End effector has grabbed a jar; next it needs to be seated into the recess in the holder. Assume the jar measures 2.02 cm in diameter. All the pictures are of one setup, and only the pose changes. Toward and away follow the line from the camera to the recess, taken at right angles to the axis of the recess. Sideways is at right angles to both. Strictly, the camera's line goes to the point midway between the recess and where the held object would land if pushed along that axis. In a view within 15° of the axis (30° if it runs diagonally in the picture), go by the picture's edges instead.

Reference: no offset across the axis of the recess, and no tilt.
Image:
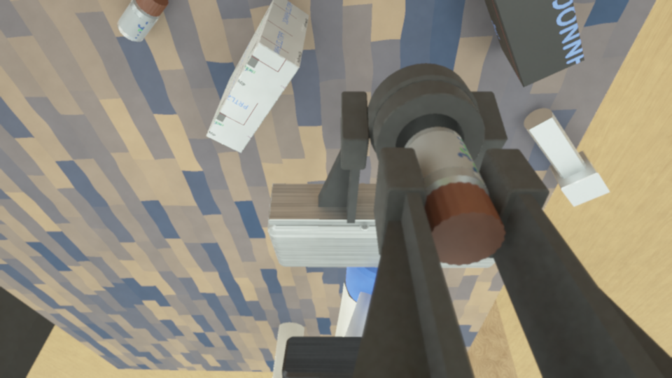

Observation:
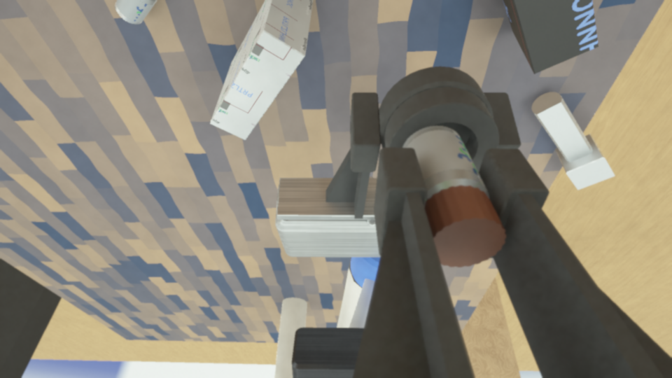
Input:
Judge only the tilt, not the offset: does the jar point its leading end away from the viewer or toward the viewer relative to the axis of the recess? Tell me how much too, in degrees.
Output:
0°

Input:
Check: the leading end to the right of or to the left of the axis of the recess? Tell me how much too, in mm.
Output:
Left, 3.5 mm

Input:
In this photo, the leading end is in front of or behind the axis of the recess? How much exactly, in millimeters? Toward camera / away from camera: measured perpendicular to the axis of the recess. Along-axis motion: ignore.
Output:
In front, 4.0 mm

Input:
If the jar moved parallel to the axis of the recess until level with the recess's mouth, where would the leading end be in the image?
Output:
(429, 146)

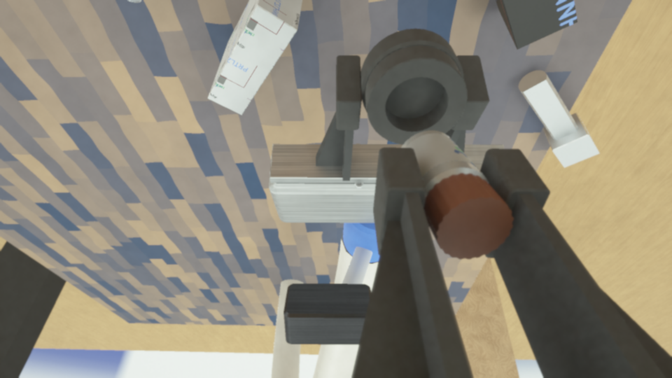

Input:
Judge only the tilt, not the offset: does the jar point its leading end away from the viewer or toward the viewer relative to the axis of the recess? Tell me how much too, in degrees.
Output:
Away, 10°

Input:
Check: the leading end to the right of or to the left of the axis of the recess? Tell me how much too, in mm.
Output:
Left, 1.9 mm

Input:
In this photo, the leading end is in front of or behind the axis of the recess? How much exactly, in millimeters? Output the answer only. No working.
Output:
Behind, 4.8 mm

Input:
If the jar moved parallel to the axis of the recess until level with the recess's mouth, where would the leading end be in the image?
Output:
(414, 117)

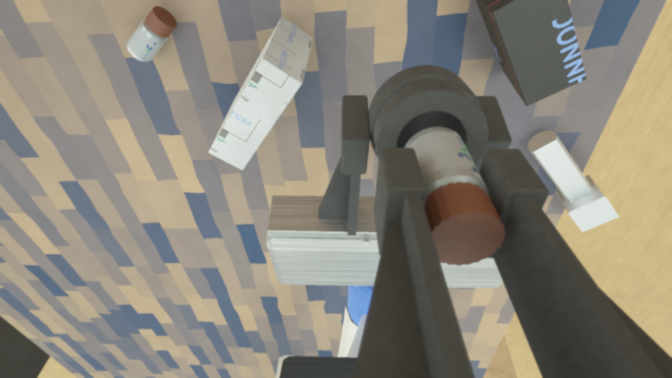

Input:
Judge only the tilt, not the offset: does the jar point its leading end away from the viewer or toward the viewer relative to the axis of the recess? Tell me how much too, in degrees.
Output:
Toward, 5°

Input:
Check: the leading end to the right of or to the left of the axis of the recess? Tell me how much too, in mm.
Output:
Left, 0.8 mm

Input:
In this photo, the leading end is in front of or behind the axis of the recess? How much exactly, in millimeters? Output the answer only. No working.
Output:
Behind, 1.9 mm

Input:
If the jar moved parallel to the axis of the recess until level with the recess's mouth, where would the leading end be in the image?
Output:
(431, 149)

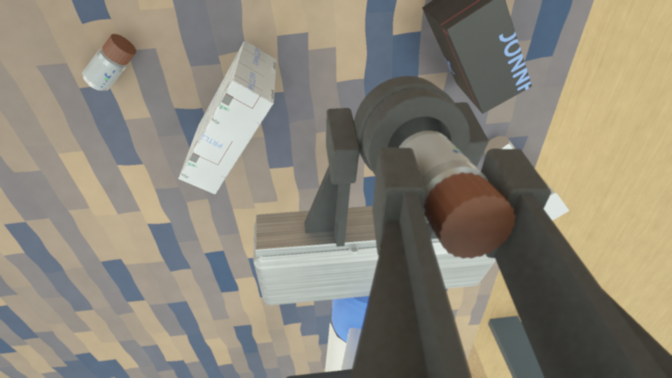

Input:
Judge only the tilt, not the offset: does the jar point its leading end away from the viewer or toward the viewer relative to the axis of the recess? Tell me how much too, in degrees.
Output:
Toward, 1°

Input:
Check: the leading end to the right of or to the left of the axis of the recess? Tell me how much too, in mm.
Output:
Left, 1.2 mm

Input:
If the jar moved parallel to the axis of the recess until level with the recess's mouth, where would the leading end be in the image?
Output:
(415, 148)

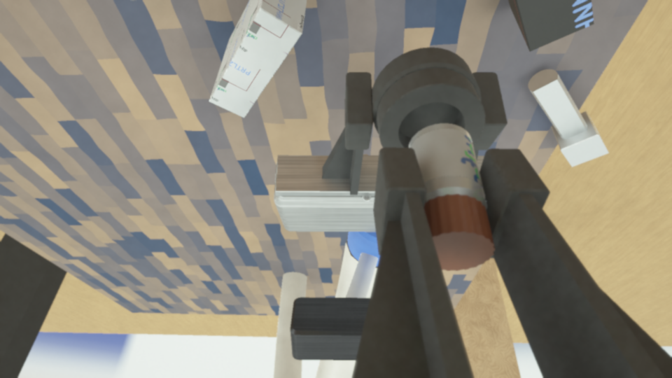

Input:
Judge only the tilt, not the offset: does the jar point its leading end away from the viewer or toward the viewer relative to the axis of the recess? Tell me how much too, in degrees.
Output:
Toward, 1°

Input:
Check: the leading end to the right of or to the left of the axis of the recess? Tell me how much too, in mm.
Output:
Right, 1.3 mm

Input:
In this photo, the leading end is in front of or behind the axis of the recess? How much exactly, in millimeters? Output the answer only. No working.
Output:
In front, 3.1 mm

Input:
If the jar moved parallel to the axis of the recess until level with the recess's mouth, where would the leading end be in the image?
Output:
(432, 122)

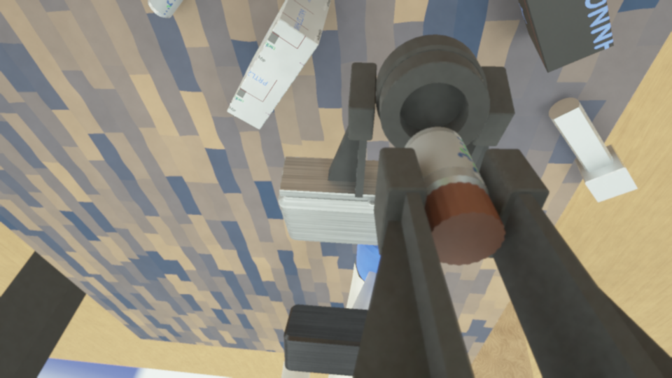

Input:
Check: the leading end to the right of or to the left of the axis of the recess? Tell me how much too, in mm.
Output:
Left, 3.3 mm

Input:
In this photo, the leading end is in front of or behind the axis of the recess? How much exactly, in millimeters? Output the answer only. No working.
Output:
Behind, 6.6 mm

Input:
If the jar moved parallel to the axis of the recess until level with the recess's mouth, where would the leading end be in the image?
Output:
(428, 132)

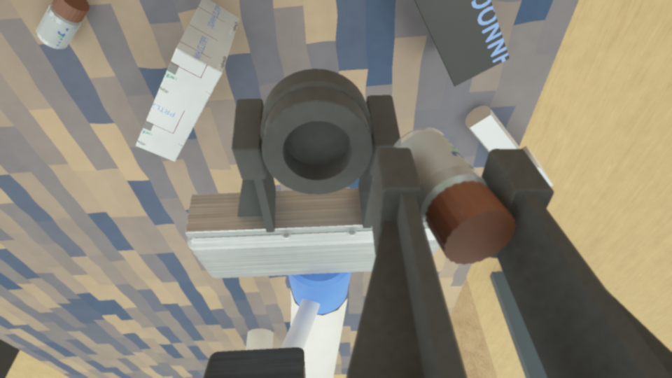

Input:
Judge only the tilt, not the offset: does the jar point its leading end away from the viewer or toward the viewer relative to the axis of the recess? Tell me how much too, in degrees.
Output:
Toward, 2°

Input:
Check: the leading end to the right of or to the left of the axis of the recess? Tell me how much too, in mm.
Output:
Right, 32.3 mm

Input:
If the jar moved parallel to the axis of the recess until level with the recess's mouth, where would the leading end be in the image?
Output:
(415, 148)
